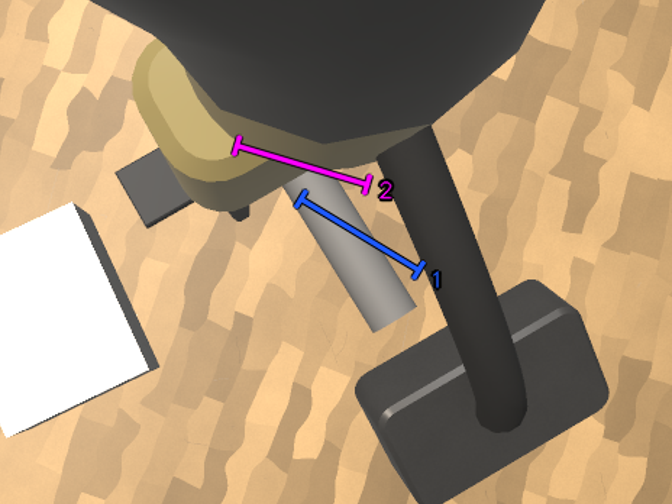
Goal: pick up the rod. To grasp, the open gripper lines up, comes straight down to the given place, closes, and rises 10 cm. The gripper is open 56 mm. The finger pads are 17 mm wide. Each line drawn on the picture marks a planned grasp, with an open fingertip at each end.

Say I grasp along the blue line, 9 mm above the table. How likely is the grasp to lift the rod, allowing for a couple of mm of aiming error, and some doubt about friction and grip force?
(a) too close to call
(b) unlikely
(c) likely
b
